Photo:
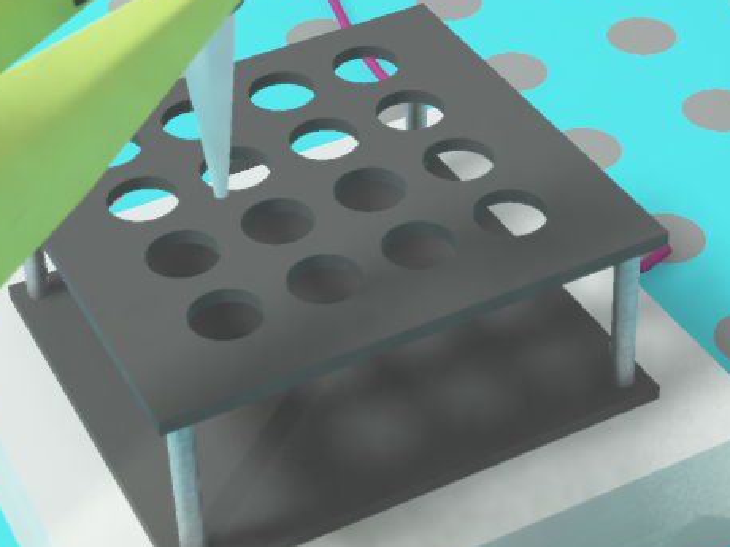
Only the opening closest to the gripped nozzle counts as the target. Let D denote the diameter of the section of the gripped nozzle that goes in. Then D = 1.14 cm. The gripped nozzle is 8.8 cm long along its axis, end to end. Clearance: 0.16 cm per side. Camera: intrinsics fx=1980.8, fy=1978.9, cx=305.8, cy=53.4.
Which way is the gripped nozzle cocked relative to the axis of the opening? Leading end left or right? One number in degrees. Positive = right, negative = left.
0

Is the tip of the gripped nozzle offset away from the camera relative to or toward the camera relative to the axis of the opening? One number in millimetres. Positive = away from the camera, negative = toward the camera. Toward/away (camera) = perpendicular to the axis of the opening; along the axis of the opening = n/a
-0.5

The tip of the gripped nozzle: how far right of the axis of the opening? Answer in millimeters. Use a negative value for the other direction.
1.2

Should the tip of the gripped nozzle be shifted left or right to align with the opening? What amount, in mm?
1.2 mm left

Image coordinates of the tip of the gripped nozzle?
[221, 194]

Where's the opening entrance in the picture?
[226, 314]

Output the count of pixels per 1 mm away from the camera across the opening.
3.6

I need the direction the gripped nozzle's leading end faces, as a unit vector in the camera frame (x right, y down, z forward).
[0.05, 0.84, 0.55]

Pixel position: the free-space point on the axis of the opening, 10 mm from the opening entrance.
[222, 271]

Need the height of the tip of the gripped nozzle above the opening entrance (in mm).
27.9

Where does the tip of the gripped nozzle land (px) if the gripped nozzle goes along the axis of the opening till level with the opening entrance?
[232, 315]

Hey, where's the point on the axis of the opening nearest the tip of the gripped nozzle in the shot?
[214, 193]
